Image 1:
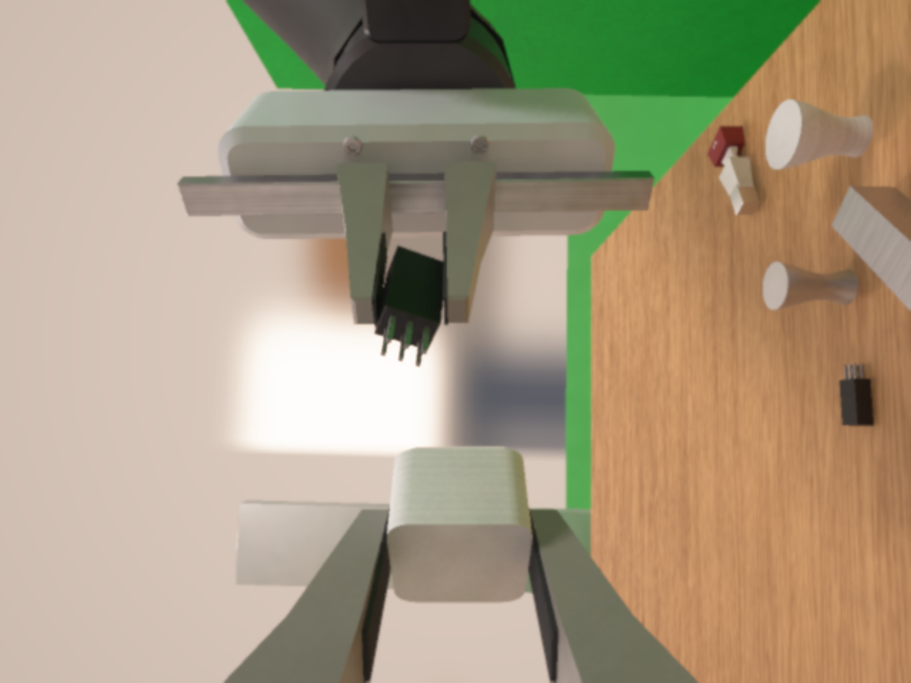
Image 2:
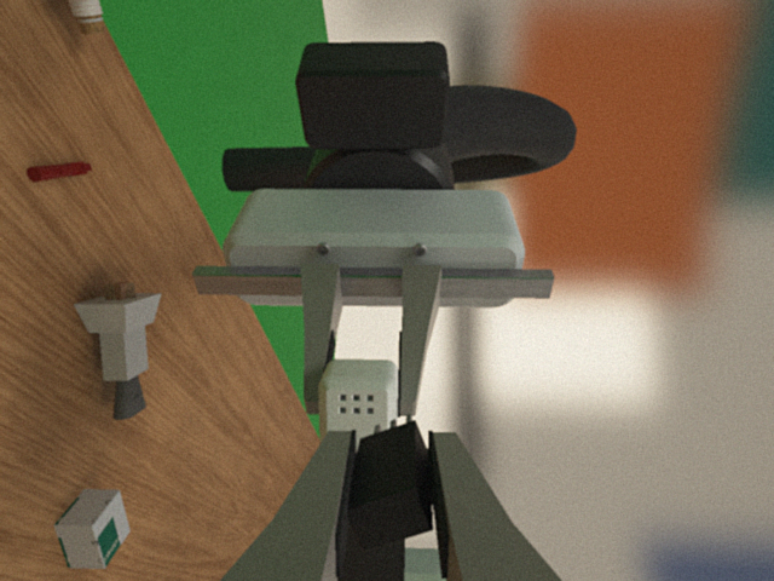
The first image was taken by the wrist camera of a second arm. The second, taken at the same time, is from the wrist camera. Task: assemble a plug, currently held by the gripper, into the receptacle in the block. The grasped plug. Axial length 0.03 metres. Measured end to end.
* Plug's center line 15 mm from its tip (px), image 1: (410, 306)
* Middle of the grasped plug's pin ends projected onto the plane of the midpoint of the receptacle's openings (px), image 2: (398, 387)
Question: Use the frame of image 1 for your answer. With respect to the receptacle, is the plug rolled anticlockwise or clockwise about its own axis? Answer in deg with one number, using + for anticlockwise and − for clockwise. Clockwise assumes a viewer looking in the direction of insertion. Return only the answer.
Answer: 22
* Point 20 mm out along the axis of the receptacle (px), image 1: (459, 380)
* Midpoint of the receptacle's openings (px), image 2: (356, 404)
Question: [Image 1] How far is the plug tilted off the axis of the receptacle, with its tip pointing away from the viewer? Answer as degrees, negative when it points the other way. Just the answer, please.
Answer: 1
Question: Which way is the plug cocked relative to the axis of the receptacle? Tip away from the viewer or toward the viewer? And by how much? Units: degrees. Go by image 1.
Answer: 1° away
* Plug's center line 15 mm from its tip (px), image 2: (393, 467)
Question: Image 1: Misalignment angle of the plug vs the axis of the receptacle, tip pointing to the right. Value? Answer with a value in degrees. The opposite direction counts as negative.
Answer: -1
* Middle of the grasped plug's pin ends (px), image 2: (396, 429)
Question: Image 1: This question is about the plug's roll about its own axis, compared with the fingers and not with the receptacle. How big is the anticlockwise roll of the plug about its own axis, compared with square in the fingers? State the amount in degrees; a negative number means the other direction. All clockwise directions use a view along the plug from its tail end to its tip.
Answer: 22
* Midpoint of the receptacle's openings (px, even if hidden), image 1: (460, 463)
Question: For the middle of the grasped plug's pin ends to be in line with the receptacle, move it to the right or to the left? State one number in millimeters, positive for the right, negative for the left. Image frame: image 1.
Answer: 10.9
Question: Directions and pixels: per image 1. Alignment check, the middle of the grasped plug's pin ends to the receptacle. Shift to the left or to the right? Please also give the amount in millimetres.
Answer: 10.9 mm right
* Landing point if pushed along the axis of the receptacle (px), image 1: (393, 443)
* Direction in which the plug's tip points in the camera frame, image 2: [0.06, -0.19, 0.98]
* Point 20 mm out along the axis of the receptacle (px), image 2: (347, 444)
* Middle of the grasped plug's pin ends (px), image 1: (403, 353)
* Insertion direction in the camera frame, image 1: [0.00, 0.63, -0.78]
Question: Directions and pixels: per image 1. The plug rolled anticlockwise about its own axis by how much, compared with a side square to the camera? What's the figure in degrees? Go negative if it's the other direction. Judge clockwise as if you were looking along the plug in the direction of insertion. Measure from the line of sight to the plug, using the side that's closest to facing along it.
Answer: 12
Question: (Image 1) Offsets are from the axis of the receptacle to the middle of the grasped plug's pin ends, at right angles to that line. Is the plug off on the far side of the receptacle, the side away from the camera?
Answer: No
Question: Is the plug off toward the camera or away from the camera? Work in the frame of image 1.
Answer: toward the camera
